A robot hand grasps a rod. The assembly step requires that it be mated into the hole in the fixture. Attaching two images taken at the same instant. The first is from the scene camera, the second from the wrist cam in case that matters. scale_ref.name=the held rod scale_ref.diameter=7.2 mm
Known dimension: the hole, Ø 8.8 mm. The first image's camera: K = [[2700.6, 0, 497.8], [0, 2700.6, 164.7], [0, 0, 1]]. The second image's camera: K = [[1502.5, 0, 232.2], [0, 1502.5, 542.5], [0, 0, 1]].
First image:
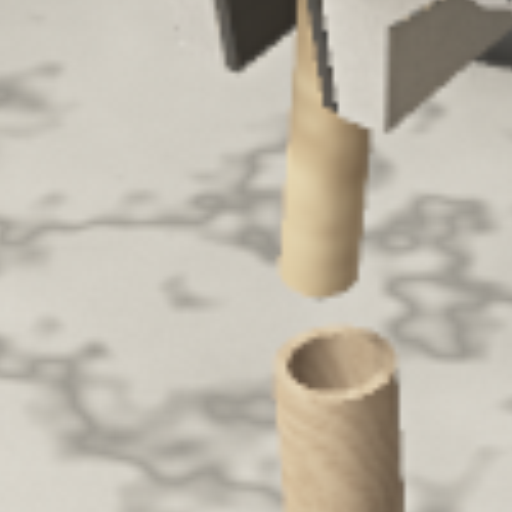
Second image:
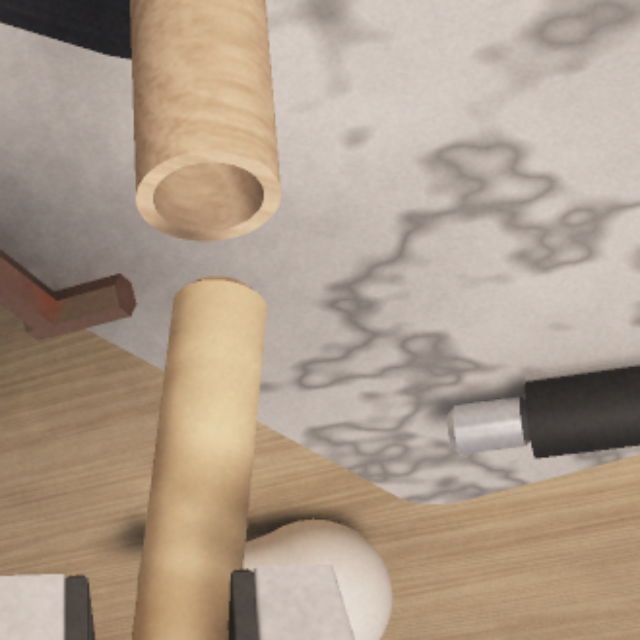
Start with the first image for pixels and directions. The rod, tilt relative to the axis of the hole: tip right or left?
Left

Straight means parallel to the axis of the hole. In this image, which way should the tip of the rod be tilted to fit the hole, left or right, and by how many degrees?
Right, 7 degrees

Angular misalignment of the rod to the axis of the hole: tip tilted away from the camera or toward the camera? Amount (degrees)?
Away, 5 deg

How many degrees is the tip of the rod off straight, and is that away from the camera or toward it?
5°, away from the camera
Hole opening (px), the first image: [334, 362]
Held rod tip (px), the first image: [318, 279]
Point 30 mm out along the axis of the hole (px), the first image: [315, 87]
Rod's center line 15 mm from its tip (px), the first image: [329, 148]
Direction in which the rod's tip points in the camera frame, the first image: [-0.10, 0.79, 0.61]
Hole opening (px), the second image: [208, 198]
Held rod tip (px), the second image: [221, 295]
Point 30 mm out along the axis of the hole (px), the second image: [227, 542]
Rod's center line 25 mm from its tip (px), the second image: [188, 600]
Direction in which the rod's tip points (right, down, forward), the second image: [0.09, -0.91, 0.40]
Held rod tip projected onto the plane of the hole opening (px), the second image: [215, 191]
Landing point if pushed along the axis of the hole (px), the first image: [324, 365]
